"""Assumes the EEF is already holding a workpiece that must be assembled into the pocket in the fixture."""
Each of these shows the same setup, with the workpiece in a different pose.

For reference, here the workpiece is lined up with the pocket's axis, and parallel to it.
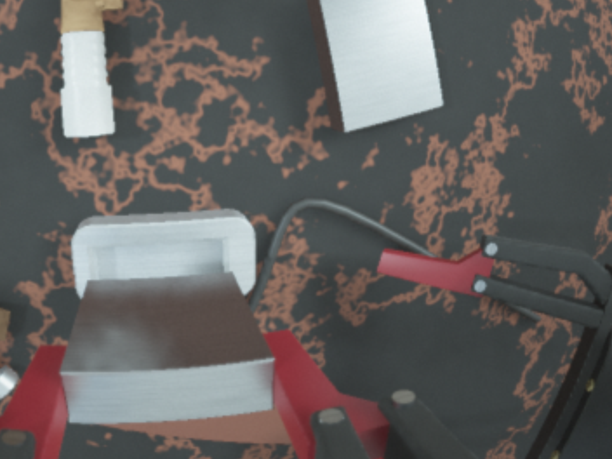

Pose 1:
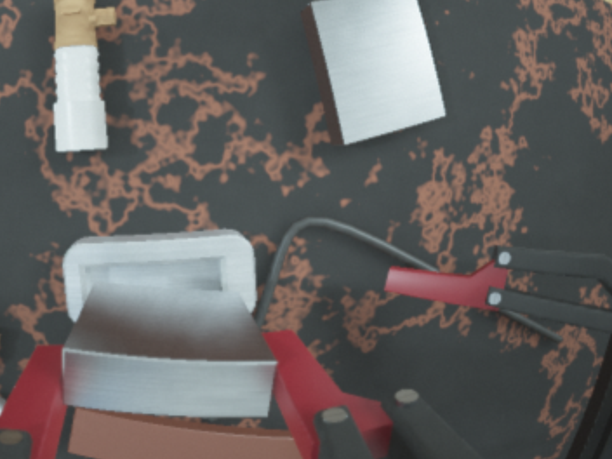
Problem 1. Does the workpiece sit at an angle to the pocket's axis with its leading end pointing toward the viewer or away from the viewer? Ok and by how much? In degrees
0°
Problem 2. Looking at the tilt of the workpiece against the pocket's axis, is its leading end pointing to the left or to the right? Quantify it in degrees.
0°
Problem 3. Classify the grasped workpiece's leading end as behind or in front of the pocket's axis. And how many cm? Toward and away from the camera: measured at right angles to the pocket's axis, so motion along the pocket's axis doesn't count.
behind, 0.15 cm
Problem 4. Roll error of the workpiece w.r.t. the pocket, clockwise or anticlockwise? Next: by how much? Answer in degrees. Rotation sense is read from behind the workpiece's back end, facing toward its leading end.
clockwise, 9°
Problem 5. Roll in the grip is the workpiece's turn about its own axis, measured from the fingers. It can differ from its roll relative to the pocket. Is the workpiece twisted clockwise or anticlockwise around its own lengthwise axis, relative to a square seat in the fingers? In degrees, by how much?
clockwise, 8°

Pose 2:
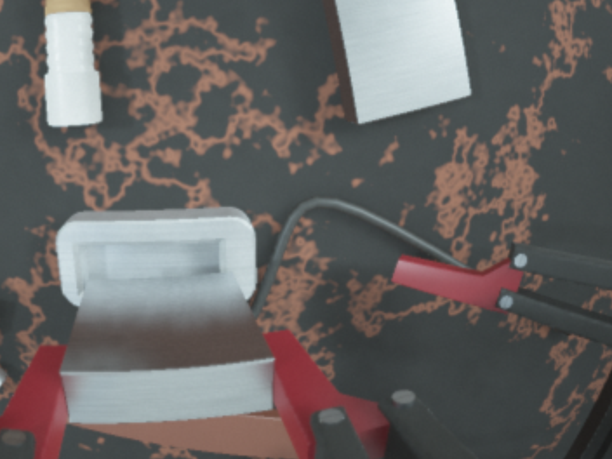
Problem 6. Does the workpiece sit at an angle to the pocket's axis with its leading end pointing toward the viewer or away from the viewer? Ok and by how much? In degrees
away, 2°
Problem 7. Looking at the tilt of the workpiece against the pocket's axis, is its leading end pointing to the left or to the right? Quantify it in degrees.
left, 4°
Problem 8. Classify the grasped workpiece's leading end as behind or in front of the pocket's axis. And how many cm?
behind, 0.38 cm
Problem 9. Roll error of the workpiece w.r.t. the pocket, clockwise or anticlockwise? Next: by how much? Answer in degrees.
0°
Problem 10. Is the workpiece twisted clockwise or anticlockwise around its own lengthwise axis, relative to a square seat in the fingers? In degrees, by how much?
0°

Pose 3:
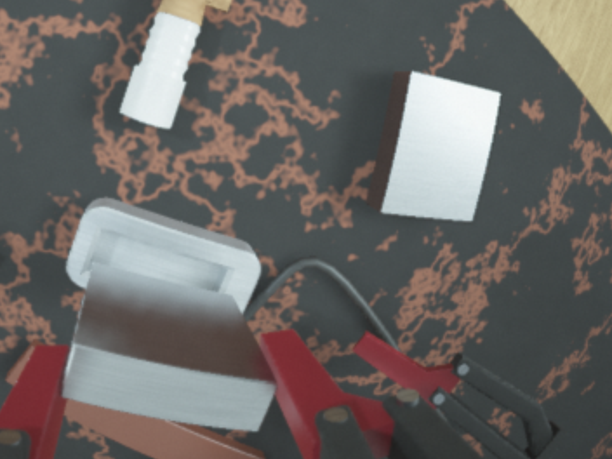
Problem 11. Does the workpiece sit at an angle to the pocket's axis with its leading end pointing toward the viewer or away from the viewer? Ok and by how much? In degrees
away, 4°
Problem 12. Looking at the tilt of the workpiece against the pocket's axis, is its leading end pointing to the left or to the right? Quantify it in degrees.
left, 3°
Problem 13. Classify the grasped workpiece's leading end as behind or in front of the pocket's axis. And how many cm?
0.00 cm
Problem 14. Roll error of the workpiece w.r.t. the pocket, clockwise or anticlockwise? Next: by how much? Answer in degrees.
anticlockwise, 3°
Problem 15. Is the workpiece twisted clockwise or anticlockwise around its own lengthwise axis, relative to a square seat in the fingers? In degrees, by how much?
clockwise, 20°
